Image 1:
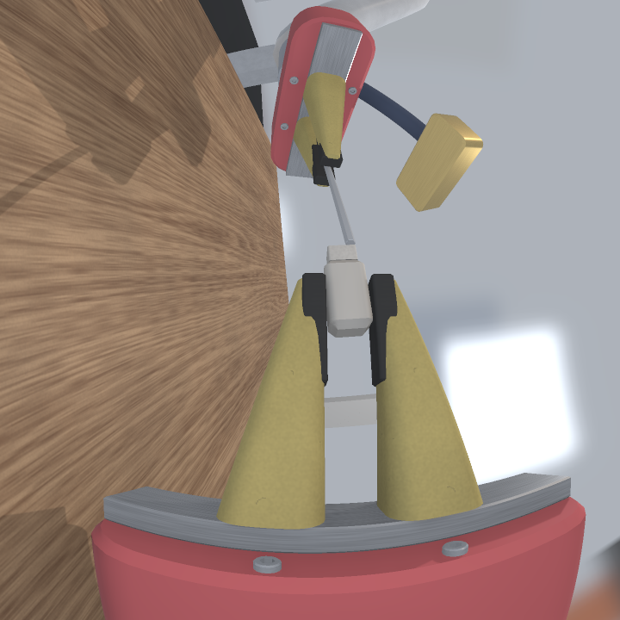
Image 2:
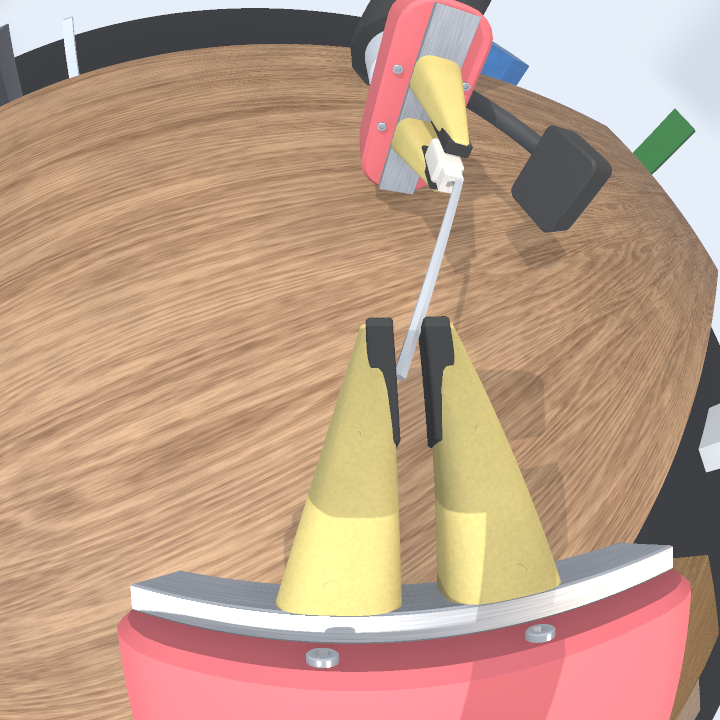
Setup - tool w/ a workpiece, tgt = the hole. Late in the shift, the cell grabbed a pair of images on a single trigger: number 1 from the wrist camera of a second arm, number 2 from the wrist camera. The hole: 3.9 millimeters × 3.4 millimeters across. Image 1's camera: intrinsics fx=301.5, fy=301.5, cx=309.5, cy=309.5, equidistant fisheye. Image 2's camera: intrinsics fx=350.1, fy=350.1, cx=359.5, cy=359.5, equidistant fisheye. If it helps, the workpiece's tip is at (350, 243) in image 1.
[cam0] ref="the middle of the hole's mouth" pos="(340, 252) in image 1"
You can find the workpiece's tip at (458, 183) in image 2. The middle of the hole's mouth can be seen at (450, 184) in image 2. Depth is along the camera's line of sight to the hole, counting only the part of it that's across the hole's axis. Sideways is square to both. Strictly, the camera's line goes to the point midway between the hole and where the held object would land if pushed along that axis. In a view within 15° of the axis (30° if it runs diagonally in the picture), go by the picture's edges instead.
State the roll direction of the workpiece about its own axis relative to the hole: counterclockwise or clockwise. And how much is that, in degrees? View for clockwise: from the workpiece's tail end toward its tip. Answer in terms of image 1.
Can't tell exactly from this view: probably between 18° clockwise and 12° counterclockwise. A closer look or another angle would help.
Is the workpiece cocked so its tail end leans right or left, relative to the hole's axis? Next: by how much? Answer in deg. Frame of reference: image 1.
Left, 3°
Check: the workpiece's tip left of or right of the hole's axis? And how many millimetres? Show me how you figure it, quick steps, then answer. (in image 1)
Tip at (350, 243), hole at (340, 252)
Gap along the axis ≈ 2.1 mm
Pushed straight in, it lands at (351, 249)
Its miss has a component of 11.3 px right
Scale that way ≈ 3.53 px/mm
Offset = 11.3 / 3.53 = 3.2 mm
Answer: Right, 3.2 mm
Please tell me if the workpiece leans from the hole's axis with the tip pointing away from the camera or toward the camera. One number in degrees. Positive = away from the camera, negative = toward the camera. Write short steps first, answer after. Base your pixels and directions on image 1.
Tip at (350, 243)
50 mm back along its center line: (331, 179)
If it were straight, that would be at (331, 140)
The difference has a component of 33.0 px away from the camera
At about 1.84 px/mm, that's 33.0 / 1.84 = 17.9 mm
Its tail end leans asin(17.9 / 50) = 21° that way, so its tip points toward the camera
Answer: -21
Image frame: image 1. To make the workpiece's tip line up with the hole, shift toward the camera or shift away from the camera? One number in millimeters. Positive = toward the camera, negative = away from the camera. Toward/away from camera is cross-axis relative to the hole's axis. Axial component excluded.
-0.7
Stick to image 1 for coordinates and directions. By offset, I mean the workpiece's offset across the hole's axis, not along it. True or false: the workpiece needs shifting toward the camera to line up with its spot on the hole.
False
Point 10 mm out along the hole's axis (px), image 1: (336, 224)
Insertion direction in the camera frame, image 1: [0.06, 0.92, -0.38]
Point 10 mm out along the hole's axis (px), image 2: (456, 203)
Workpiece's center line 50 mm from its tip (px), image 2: (428, 284)
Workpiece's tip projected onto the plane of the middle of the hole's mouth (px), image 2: (457, 179)
